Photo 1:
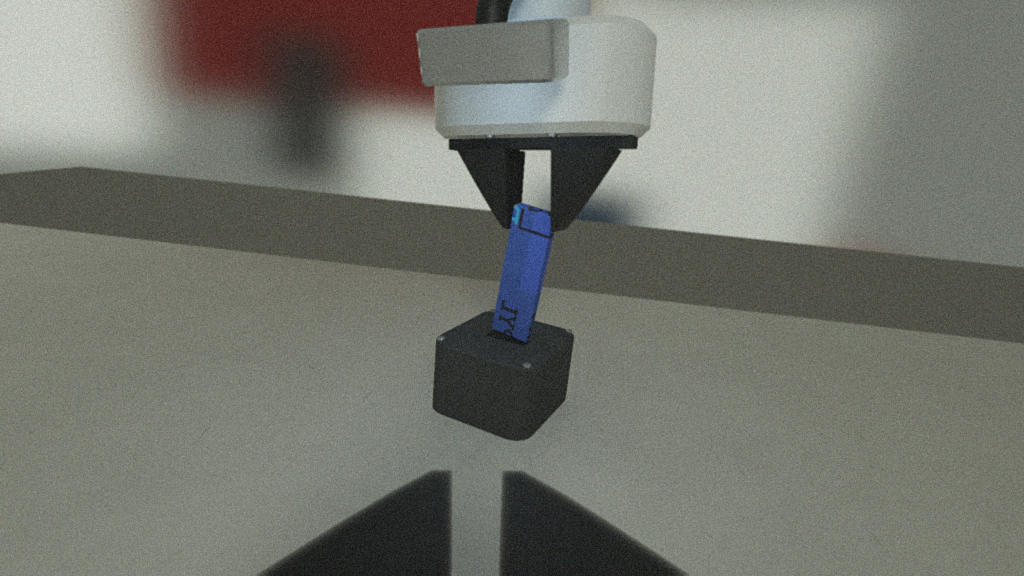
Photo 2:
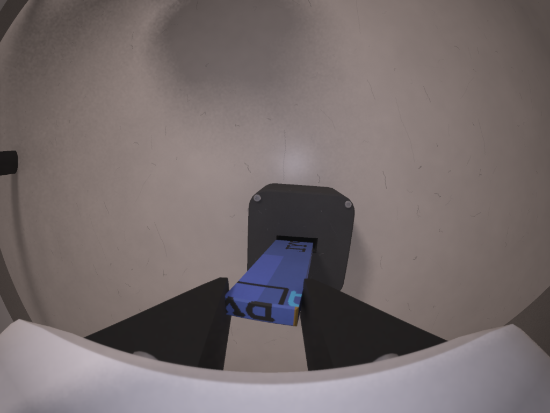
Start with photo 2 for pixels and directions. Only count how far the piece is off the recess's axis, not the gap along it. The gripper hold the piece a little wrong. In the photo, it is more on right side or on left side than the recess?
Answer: Left side

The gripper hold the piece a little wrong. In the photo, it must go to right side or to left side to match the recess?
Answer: Right side

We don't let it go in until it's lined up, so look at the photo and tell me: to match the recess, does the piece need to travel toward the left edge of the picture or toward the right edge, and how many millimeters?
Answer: Toward the right edge, 1.5 mm

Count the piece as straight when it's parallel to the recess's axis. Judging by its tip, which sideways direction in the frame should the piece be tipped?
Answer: Left

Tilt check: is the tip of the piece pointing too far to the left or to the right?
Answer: right

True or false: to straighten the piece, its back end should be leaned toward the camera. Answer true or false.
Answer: false

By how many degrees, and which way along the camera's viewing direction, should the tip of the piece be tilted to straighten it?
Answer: 5° toward the camera
